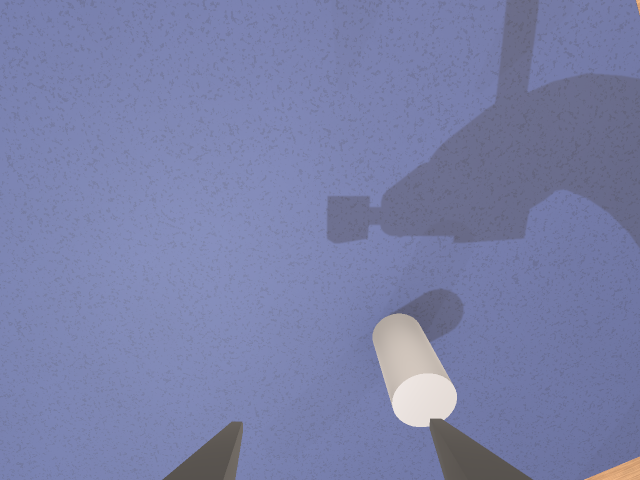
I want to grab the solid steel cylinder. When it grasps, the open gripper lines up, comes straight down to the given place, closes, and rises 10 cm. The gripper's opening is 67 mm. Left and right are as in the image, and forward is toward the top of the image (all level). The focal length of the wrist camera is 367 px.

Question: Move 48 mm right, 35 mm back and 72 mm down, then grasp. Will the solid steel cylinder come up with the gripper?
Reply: Yes

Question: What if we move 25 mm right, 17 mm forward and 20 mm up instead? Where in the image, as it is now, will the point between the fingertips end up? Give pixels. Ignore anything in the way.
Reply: (429, 429)

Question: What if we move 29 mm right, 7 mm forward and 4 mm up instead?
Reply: (420, 414)
